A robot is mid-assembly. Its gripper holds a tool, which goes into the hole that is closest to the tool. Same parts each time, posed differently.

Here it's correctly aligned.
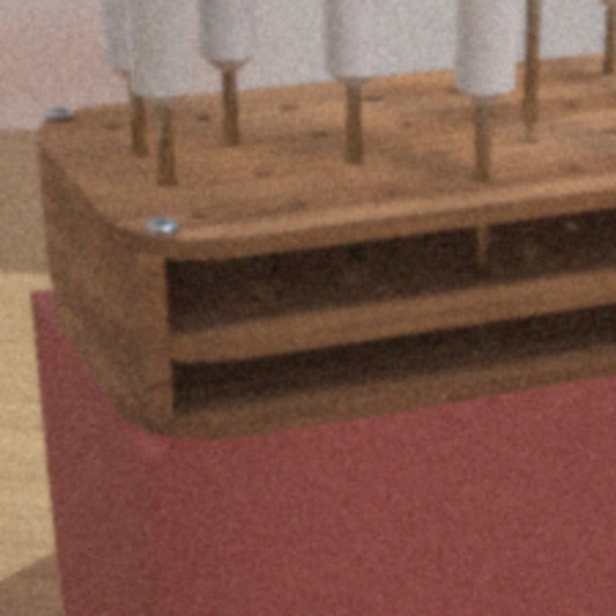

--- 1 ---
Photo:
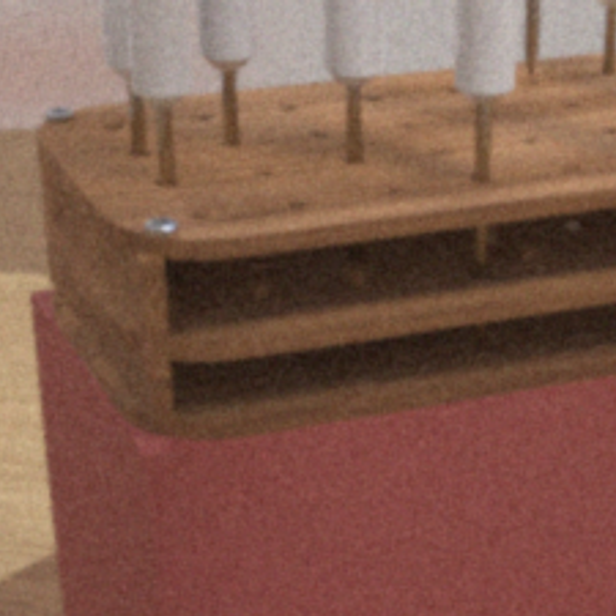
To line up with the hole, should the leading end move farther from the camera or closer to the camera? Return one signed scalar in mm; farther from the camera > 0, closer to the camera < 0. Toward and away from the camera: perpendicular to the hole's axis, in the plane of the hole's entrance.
0
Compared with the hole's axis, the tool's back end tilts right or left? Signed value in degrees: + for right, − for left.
0.2
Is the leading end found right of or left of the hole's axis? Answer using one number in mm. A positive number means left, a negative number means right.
0
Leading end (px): [530, 75]
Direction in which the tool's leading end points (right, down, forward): [-0.02, 0.85, 0.52]

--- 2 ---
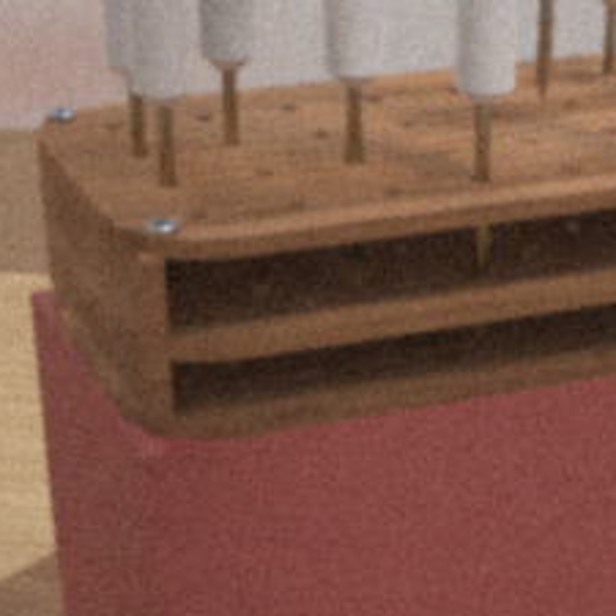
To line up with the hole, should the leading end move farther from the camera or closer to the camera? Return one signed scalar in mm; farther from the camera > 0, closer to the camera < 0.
3
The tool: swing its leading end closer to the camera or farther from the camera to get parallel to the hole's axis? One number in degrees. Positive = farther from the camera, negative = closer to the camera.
-2.3
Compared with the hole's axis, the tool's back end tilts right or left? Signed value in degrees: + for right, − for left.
0.8
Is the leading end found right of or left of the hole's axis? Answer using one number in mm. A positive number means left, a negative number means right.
-2
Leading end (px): [542, 100]
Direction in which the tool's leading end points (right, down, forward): [-0.03, 0.83, 0.56]

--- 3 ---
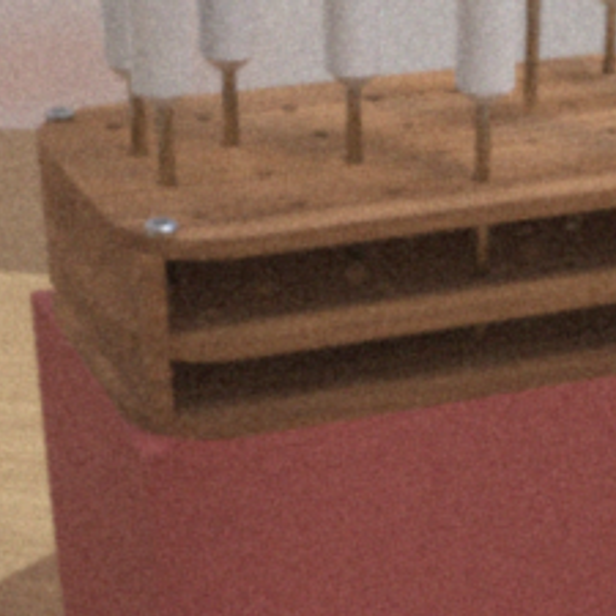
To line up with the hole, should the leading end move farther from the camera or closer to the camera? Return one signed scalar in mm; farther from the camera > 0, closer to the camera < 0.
0
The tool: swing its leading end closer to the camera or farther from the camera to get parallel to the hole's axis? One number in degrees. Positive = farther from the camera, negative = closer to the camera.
0.0
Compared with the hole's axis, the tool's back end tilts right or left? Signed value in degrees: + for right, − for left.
0.0
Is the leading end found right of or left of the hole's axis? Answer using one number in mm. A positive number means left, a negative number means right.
0
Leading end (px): [529, 116]
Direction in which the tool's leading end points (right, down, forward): [-0.02, 0.85, 0.52]

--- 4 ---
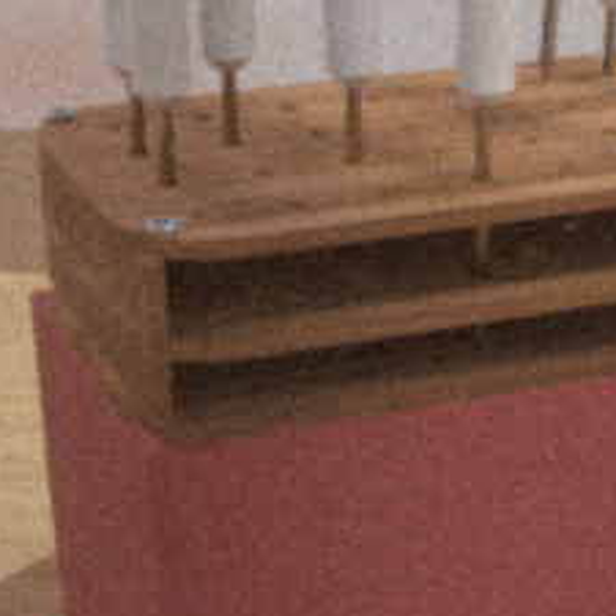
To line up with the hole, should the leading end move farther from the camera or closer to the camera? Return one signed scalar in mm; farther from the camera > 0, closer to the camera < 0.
1
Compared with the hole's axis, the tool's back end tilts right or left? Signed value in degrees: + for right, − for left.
2.8
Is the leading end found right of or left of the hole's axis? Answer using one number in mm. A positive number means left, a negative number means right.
-2
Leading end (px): [544, 85]
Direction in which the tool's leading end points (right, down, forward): [-0.07, 0.89, 0.46]

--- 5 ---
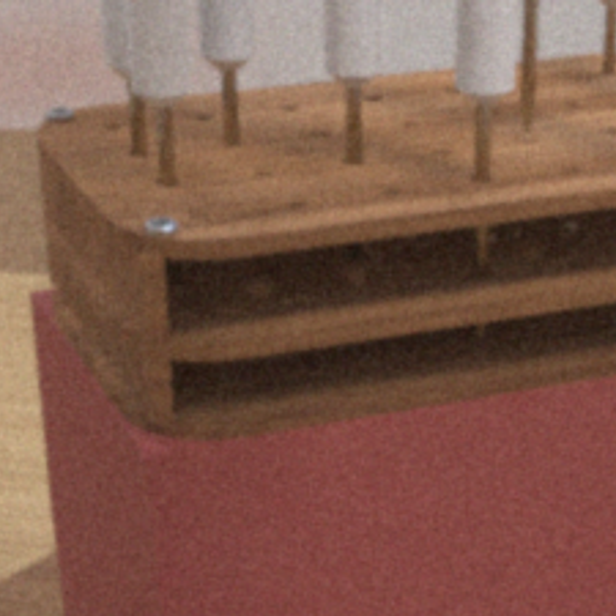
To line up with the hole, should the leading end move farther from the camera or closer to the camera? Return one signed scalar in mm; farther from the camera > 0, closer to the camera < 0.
-1
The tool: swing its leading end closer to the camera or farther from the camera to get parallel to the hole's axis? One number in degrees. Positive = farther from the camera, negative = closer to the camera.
0.0
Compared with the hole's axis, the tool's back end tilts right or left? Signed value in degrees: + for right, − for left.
0.0
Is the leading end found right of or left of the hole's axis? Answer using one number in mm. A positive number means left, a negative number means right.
0
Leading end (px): [526, 133]
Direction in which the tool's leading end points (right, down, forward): [-0.02, 0.85, 0.52]

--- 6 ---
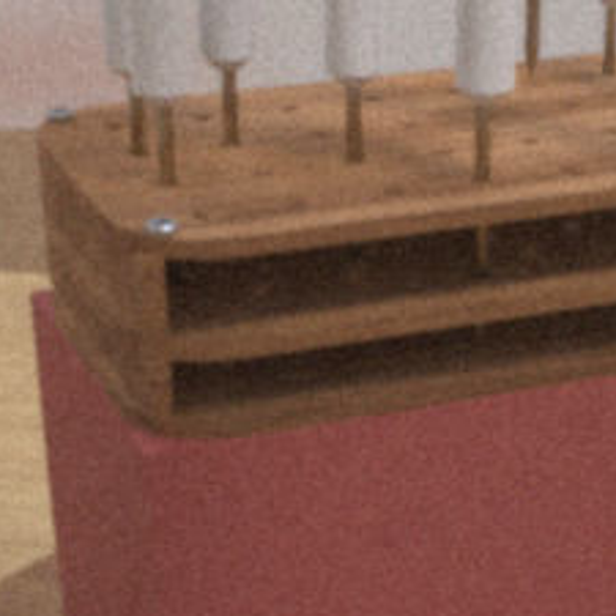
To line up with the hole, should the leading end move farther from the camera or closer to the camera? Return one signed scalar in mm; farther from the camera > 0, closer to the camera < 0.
0
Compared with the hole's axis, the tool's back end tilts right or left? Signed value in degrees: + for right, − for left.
0.0
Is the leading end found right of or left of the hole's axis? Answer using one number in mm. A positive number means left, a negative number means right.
0
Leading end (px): [531, 78]
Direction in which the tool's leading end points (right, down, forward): [-0.02, 0.85, 0.52]

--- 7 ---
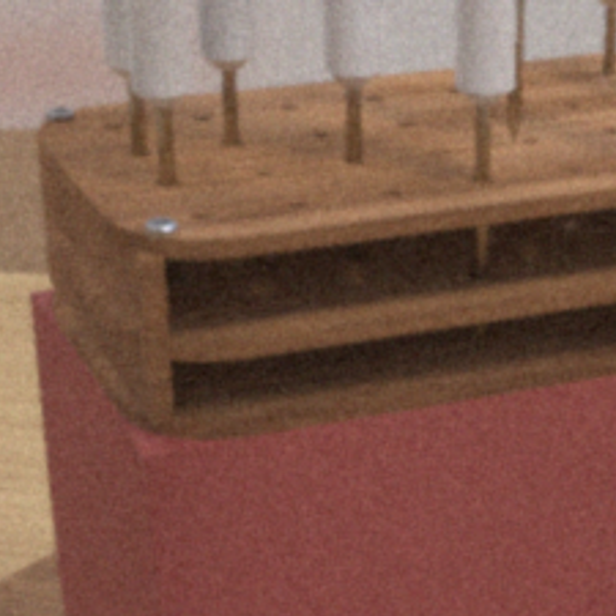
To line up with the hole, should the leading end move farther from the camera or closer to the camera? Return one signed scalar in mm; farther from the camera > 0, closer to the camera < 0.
2
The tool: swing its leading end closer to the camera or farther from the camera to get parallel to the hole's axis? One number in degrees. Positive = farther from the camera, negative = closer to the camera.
-0.1
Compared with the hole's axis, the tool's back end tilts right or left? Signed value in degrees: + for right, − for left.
-0.3
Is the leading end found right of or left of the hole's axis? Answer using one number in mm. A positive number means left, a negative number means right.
2
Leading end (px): [513, 142]
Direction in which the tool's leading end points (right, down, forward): [-0.02, 0.85, 0.52]
